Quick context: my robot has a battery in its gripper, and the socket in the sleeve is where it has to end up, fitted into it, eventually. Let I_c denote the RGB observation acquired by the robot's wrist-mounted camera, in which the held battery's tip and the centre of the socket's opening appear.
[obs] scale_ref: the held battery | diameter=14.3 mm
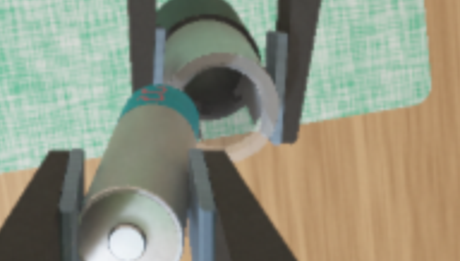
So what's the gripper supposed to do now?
Swing the battery's tail end 6° to the right, pivoting on its leading end. Move the battery 12 mm to the right and 4 mm further from the camera. Then push it straight in.
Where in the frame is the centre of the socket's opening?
(220, 109)
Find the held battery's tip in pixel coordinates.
(160, 121)
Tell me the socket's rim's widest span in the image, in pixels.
85 px
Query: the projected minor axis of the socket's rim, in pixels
80 px
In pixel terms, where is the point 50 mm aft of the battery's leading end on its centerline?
(127, 239)
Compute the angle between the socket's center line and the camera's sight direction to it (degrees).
17°
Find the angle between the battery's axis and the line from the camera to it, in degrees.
18°
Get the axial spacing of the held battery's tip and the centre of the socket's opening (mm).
12 mm
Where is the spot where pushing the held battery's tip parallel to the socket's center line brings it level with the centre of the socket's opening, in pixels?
(158, 103)
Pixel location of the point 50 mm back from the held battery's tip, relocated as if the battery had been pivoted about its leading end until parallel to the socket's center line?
(171, 238)
